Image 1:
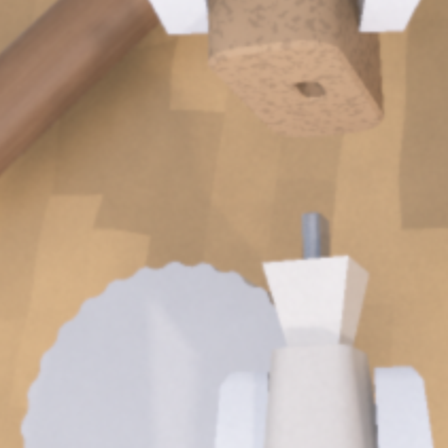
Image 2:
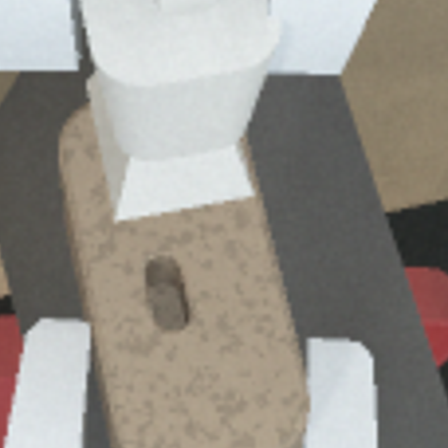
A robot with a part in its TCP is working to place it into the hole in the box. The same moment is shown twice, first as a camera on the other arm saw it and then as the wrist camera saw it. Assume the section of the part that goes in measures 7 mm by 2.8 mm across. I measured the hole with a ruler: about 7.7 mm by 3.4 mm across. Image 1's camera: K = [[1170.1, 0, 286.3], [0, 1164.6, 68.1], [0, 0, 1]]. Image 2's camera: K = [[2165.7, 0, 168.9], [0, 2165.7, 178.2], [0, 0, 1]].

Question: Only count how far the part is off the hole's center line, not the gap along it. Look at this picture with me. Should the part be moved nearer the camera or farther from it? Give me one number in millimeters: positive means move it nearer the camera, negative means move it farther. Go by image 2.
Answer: +3.4 mm

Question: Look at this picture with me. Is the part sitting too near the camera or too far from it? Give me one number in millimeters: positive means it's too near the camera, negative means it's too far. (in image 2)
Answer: -3.4 mm

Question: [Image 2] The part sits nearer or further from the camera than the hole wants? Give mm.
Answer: Further, 3.4 mm.

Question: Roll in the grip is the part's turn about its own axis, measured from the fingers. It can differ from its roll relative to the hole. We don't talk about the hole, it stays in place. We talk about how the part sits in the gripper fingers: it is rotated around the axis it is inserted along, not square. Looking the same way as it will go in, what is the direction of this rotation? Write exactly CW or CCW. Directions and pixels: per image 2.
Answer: CCW

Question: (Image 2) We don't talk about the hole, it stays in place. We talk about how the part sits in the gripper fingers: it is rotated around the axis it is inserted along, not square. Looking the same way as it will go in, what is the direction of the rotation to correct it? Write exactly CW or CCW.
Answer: CW

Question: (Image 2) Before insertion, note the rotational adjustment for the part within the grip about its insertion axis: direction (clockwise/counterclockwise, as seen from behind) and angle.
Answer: Clockwise, 12°
